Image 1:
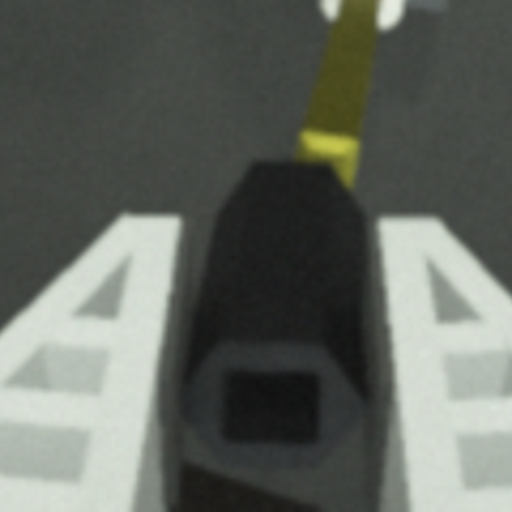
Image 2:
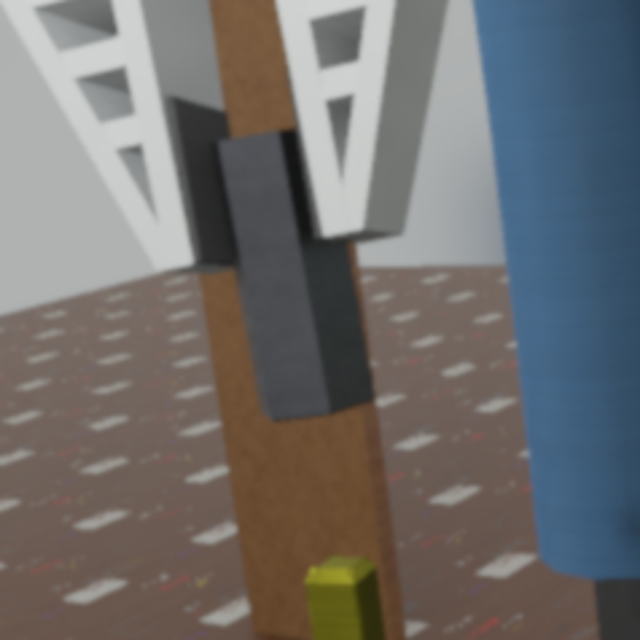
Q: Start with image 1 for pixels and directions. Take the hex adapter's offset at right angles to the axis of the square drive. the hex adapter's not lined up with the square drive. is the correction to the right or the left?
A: to the right
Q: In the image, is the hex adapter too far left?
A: Yes
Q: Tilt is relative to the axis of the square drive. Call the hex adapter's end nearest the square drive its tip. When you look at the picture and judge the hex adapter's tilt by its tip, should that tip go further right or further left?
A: The tip should go further right.
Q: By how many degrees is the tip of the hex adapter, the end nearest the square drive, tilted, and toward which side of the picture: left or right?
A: 4° to the left
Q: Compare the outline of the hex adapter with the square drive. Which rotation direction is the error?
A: Counterclockwise
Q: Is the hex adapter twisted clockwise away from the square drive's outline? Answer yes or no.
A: No
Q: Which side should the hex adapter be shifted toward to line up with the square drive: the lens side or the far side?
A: the far side
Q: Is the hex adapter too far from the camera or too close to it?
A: Too close to the camera, by 3.1 mm.
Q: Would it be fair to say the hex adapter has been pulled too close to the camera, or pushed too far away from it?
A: pulled
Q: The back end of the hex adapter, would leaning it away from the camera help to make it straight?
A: No
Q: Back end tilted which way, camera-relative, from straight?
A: Away from the camera.
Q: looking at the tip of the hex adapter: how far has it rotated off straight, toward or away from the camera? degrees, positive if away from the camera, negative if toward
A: -2°
